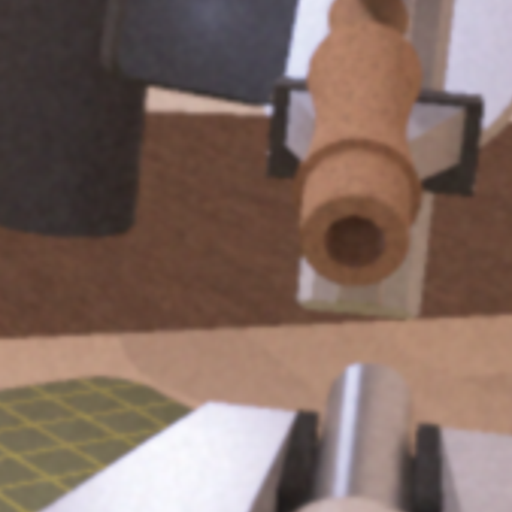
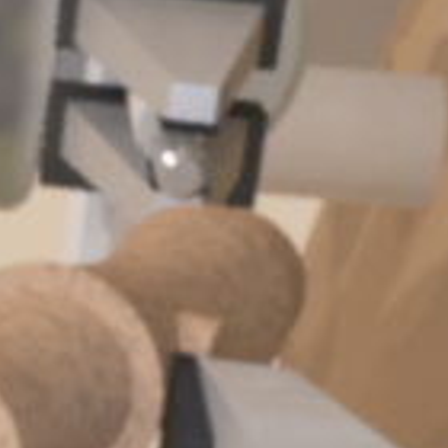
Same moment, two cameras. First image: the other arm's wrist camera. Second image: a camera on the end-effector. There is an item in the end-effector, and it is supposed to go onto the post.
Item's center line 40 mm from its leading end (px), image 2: (55, 377)
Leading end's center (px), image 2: (232, 281)
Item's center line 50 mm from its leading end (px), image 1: (365, 49)
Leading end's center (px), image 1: (354, 242)
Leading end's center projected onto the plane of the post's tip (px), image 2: (187, 146)
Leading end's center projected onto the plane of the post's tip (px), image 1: (320, 395)

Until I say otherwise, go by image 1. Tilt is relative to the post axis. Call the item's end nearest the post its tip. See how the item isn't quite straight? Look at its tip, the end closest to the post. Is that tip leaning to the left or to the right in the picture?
Right

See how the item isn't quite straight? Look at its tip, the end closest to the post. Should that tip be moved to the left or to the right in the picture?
Left
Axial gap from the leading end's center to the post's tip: 64.9 mm

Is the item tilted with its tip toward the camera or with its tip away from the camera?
It's tilted 22° with its tip away from the camera.

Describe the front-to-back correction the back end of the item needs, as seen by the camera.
Leaning away from the camera
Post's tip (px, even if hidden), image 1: (370, 401)
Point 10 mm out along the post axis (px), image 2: (188, 193)
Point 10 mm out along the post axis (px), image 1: (373, 367)
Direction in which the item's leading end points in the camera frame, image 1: [-0.07, 0.65, -0.76]
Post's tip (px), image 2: (183, 176)

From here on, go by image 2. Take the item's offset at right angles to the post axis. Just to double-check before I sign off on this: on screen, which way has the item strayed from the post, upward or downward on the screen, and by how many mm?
Upward, 3.8 mm

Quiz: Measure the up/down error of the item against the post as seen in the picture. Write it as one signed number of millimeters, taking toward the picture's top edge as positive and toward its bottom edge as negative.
+3.8 mm
